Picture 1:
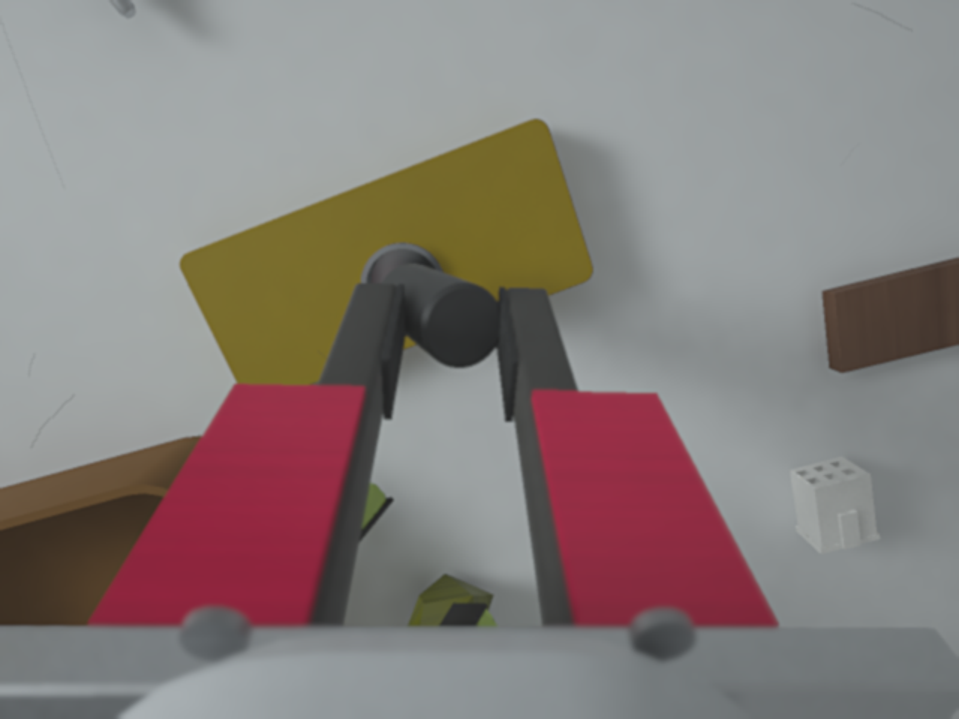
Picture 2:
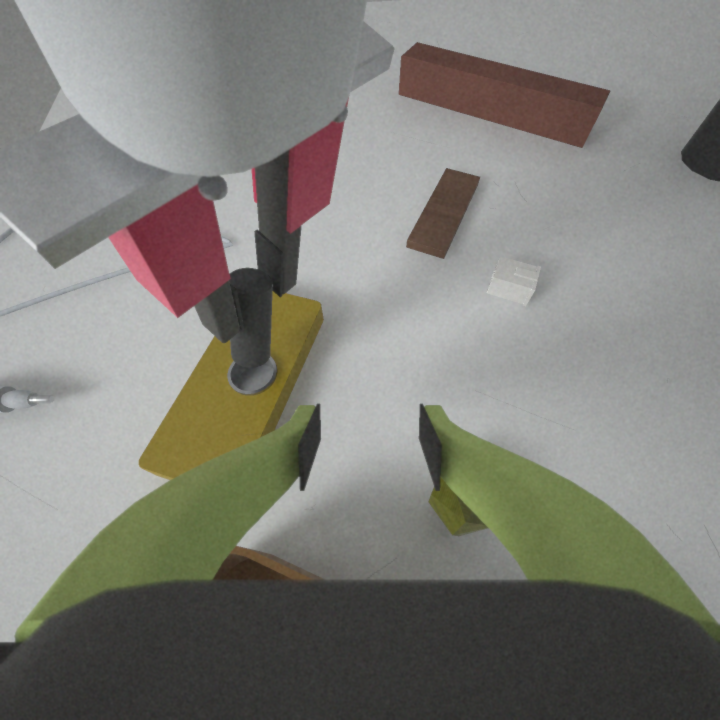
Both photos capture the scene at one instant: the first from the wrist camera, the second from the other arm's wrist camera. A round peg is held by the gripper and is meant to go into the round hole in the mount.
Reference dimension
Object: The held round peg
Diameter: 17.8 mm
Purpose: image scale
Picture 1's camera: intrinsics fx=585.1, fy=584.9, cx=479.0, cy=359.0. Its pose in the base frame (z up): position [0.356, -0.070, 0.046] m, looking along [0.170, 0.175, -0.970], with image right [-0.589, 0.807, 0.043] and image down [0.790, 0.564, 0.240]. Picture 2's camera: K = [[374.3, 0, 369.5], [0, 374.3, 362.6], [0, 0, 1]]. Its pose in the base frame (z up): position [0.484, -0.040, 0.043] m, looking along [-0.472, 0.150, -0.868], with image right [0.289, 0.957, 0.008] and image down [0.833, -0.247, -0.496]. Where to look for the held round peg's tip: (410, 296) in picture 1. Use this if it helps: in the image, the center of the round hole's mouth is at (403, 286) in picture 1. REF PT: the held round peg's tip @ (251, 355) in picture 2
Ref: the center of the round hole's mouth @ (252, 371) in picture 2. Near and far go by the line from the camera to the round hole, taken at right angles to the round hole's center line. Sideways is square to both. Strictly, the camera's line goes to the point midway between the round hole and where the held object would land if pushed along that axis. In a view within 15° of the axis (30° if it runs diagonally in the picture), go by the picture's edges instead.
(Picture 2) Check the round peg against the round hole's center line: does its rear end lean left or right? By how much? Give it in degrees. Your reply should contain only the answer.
Right, 18 degrees

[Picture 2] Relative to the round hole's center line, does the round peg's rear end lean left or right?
Right

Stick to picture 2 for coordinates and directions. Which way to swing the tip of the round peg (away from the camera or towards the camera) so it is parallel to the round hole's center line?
Away

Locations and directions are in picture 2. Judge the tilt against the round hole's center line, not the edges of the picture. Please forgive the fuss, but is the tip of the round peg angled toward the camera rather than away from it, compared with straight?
Yes

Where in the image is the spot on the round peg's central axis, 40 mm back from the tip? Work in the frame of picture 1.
(459, 324)

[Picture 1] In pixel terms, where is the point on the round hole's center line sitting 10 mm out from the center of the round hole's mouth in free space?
(400, 290)

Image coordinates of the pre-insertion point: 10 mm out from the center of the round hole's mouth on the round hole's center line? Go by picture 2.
(246, 362)

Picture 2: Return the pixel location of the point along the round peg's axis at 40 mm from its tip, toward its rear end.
(249, 286)

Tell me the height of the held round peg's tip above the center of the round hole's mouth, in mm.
14 mm

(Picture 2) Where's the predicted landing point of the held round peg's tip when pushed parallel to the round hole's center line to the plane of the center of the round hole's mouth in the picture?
(258, 369)

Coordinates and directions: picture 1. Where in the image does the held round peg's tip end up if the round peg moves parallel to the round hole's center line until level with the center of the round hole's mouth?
(413, 290)

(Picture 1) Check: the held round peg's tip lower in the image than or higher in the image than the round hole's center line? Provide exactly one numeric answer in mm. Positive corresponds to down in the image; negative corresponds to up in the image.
1
